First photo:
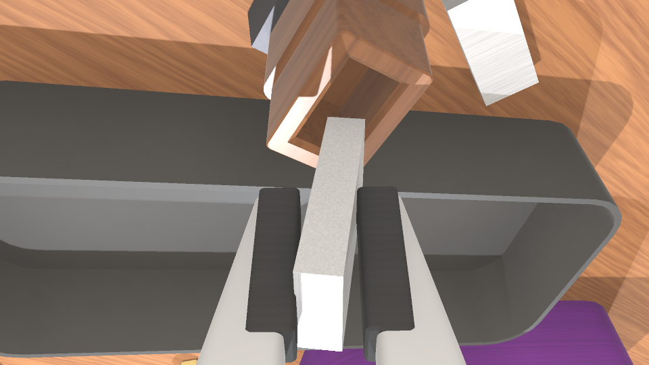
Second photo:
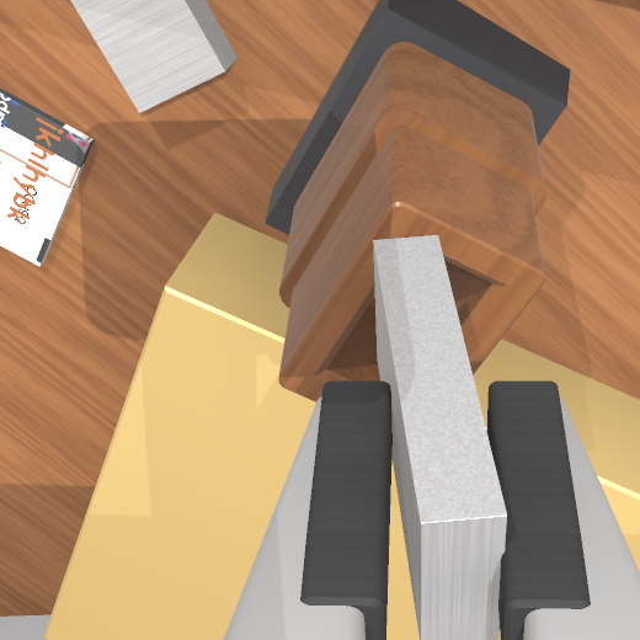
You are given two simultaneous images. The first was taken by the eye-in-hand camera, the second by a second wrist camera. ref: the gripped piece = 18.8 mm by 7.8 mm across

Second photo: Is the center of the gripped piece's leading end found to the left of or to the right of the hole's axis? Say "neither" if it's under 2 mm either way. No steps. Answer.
neither
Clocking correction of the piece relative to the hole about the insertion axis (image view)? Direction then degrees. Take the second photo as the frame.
CW 30 deg
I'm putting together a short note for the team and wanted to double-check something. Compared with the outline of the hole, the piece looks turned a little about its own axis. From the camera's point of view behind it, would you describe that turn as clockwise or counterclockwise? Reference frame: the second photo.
Counterclockwise
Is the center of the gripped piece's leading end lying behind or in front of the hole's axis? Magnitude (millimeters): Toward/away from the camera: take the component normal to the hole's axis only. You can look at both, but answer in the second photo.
in front, 8.0 mm
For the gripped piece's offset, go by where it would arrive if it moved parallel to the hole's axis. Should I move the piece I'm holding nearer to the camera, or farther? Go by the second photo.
I should move it farther.
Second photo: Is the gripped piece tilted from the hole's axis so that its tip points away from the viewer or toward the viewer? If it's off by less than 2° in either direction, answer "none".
toward
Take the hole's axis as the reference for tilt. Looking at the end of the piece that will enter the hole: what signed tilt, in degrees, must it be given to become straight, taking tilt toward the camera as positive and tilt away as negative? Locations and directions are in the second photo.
-4°
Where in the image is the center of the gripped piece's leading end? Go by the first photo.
[345, 154]
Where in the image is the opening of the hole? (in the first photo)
[346, 114]
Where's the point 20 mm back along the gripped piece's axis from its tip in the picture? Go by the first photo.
[335, 215]
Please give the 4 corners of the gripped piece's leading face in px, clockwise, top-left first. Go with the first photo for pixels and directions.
[327, 116], [365, 118], [362, 189], [328, 186]
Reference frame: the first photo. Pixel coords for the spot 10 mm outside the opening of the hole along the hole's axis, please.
[347, 144]
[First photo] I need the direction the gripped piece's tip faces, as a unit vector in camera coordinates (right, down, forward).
[0.13, -0.62, 0.77]
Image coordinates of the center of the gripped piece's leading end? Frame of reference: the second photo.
[406, 299]
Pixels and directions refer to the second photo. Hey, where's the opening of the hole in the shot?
[406, 333]
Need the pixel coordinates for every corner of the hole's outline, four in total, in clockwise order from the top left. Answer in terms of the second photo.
[410, 248], [493, 289], [403, 409], [325, 374]
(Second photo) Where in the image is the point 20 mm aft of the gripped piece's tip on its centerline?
[427, 409]
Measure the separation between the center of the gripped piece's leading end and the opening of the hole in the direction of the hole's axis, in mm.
3.7 mm
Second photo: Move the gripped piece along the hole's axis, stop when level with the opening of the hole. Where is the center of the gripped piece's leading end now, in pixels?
[406, 282]
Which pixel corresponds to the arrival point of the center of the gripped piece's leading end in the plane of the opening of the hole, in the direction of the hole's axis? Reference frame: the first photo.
[345, 143]
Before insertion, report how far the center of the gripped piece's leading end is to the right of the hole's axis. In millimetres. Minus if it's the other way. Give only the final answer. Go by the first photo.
-0.5
